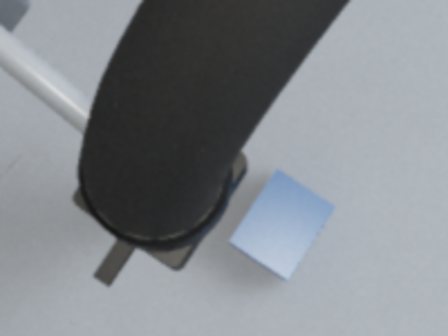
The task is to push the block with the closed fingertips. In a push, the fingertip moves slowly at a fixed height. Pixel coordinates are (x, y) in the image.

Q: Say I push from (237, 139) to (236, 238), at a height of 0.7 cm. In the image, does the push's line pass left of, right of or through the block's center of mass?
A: Left of it

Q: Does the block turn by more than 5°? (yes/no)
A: yes
